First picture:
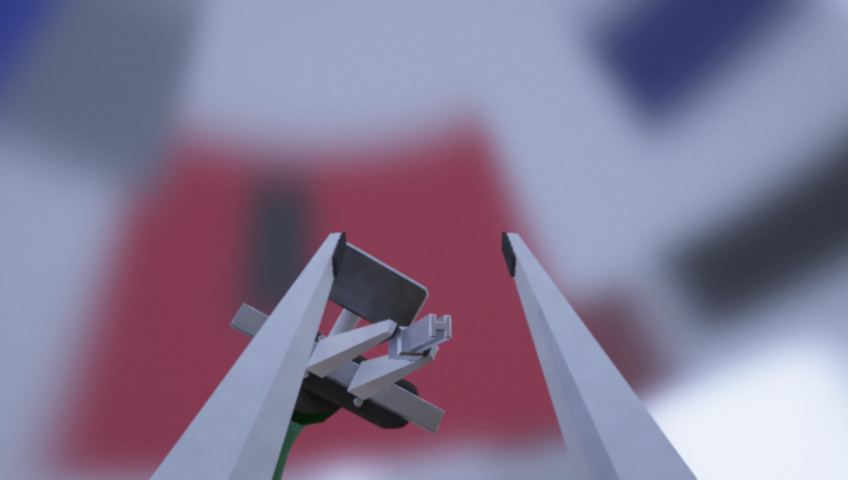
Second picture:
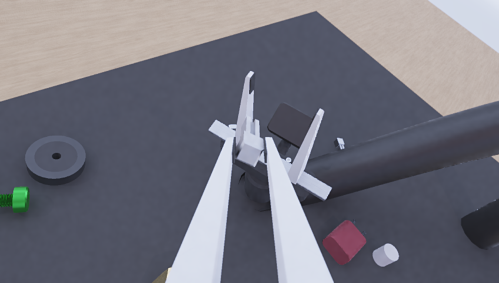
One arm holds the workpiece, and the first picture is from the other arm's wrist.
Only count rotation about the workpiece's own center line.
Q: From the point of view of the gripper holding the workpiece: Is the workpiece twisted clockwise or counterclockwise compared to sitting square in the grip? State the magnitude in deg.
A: Clockwise, 25°
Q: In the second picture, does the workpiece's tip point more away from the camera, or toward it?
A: Away
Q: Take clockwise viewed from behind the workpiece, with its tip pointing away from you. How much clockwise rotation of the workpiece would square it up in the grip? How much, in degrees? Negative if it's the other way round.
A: -25
